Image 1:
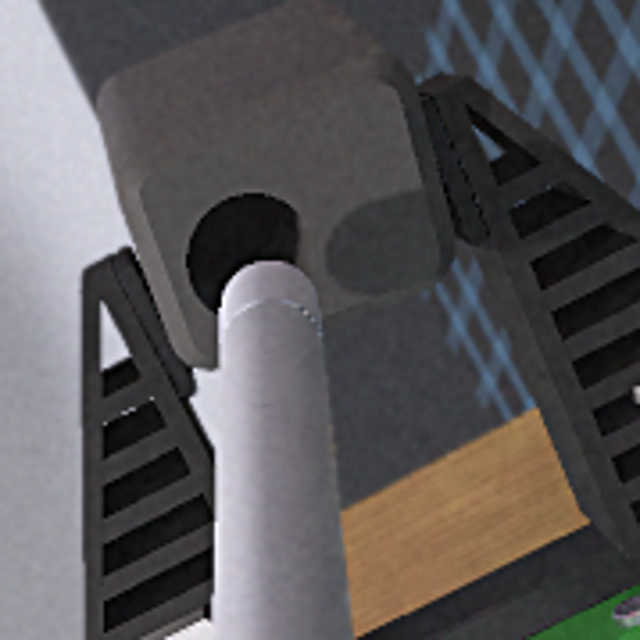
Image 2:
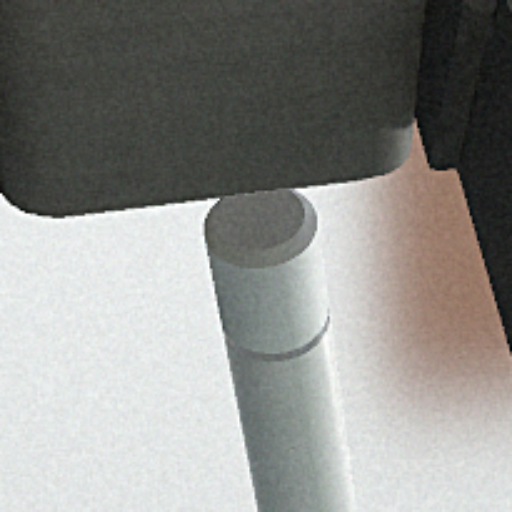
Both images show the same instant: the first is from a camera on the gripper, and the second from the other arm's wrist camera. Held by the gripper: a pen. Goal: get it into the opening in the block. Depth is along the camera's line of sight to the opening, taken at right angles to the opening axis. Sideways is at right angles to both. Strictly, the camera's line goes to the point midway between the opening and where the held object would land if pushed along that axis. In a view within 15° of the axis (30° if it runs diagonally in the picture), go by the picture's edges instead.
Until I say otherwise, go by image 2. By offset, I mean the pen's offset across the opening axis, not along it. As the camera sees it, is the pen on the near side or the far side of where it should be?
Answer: the near side
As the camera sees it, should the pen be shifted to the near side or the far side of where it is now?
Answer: the far side
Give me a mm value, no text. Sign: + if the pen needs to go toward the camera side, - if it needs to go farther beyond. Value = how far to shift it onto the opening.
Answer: -2.4
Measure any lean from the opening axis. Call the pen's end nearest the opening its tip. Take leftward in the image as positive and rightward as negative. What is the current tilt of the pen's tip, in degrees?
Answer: 8°
